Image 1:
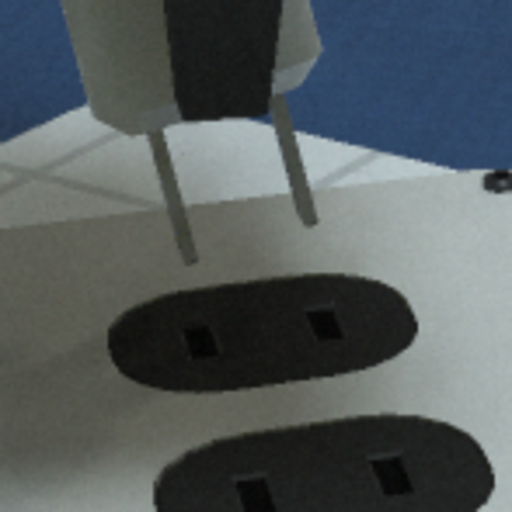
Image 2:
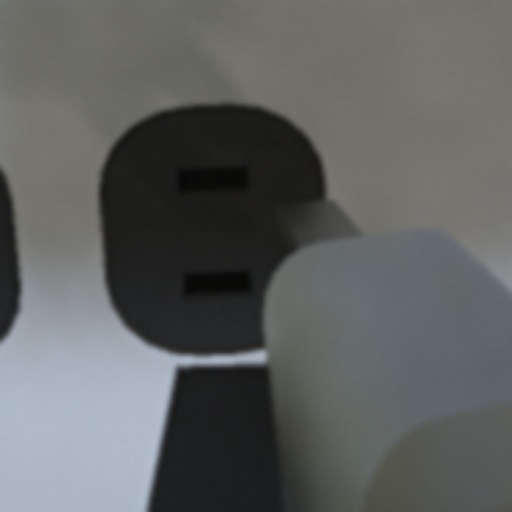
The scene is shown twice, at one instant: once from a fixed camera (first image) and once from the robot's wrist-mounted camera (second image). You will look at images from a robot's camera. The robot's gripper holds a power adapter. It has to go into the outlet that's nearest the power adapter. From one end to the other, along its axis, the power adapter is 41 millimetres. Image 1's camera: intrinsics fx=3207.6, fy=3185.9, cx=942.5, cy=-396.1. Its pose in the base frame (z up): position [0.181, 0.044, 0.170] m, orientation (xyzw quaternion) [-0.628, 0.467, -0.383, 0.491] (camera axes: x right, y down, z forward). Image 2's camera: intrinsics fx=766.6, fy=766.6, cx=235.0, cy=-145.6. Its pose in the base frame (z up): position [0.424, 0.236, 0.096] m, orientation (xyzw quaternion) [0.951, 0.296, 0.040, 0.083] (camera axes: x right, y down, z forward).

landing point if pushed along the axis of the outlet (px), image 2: (299, 231)
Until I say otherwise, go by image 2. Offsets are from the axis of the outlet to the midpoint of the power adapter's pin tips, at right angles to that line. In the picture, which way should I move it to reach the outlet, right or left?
left
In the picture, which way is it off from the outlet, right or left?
right
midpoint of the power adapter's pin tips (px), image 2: (305, 271)
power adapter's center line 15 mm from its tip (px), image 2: (361, 362)
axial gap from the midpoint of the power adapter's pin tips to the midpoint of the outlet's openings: 6.1 mm
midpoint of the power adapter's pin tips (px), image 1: (249, 239)
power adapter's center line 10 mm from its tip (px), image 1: (225, 149)
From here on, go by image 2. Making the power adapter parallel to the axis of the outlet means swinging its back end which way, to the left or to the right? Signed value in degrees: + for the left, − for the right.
12
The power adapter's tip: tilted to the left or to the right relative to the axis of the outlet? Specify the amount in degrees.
left, 12 deg
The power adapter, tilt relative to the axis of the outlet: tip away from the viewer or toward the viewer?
away
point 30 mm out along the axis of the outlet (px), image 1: (256, 57)
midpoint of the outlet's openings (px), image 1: (263, 330)
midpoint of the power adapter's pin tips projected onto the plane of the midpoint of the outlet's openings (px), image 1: (251, 293)
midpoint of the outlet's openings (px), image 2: (214, 234)
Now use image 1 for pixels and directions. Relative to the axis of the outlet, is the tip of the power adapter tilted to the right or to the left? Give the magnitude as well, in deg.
right, 13 deg
